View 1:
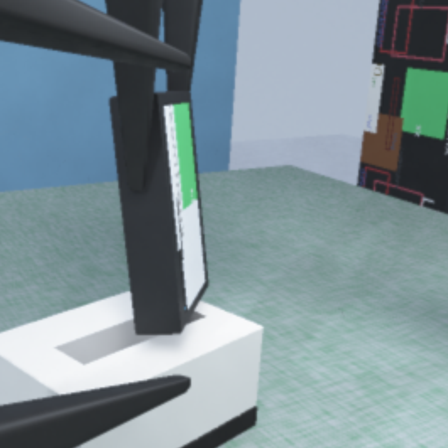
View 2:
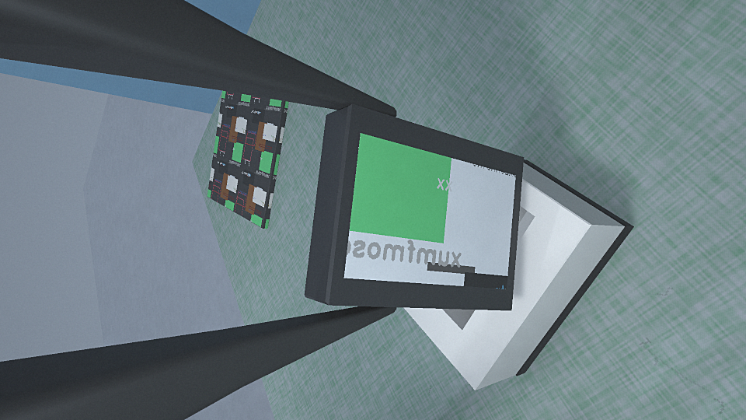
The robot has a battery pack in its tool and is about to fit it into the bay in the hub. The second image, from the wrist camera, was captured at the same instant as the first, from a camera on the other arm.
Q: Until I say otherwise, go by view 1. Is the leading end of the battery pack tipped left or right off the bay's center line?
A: Right
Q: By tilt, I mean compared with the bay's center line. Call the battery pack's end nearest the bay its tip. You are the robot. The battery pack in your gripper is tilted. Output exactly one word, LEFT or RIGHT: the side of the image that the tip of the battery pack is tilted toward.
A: RIGHT
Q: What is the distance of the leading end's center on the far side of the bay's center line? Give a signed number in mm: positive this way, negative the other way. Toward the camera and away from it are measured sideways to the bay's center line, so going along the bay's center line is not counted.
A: 11.5
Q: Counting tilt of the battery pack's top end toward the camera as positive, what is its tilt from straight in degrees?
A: -7°
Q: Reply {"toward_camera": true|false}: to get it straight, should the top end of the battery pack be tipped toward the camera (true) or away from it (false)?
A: {"toward_camera": true}
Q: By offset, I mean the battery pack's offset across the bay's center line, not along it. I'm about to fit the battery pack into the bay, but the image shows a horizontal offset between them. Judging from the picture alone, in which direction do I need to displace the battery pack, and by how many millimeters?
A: Left, 15.4 mm.
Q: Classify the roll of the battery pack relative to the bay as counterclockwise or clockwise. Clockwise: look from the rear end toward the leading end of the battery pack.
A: Counterclockwise
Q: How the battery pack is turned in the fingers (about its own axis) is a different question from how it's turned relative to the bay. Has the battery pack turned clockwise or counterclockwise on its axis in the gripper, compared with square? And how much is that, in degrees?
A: Counterclockwise, 1°
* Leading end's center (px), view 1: [175, 309]
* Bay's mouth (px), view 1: [134, 331]
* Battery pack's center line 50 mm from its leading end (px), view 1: [162, 182]
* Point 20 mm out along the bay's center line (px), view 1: [136, 281]
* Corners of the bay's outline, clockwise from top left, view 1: [53, 347], [176, 302], [207, 316], [83, 365]
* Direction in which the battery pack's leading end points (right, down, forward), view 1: [0.10, 0.98, 0.16]
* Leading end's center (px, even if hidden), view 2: [503, 232]
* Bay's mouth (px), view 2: [482, 264]
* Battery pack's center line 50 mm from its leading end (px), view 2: [408, 216]
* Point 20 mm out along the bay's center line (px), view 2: [454, 265]
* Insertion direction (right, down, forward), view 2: [0.74, 0.05, 0.67]
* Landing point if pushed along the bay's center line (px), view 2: [508, 232]
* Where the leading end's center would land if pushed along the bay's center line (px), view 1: [175, 319]
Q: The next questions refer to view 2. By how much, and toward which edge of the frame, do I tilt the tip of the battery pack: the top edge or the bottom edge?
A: 6° toward the top edge
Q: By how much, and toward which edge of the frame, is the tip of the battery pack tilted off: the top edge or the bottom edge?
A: 6° toward the bottom edge
